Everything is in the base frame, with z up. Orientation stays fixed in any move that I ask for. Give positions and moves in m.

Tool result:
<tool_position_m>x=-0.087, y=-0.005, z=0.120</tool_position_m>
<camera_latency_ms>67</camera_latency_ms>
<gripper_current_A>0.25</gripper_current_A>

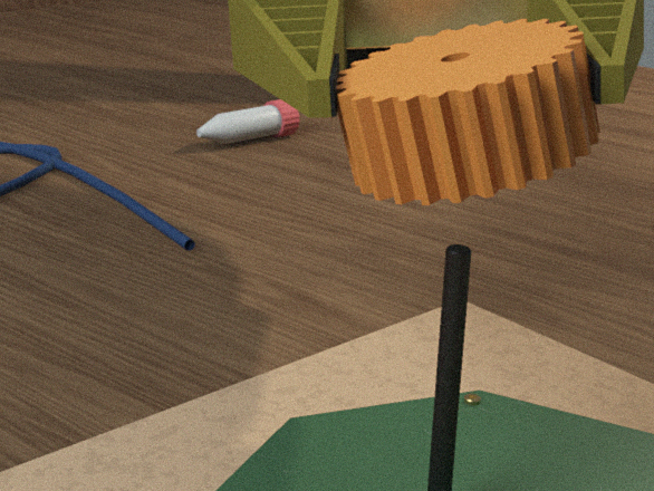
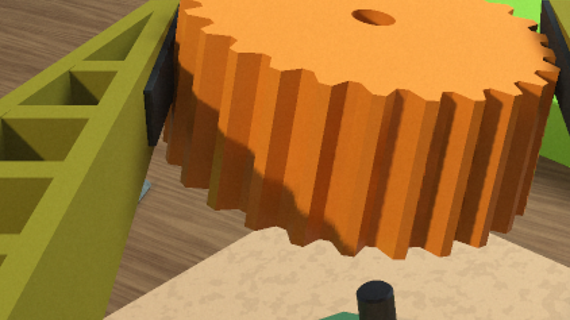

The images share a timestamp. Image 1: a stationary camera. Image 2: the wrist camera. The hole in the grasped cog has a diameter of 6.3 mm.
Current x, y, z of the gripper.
x=-0.087, y=-0.005, z=0.120
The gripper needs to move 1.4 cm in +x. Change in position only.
x=0.014, y=0.000, z=0.000
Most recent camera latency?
67 ms
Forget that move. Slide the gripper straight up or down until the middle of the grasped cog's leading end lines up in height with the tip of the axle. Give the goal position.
x=-0.087, y=-0.005, z=0.097
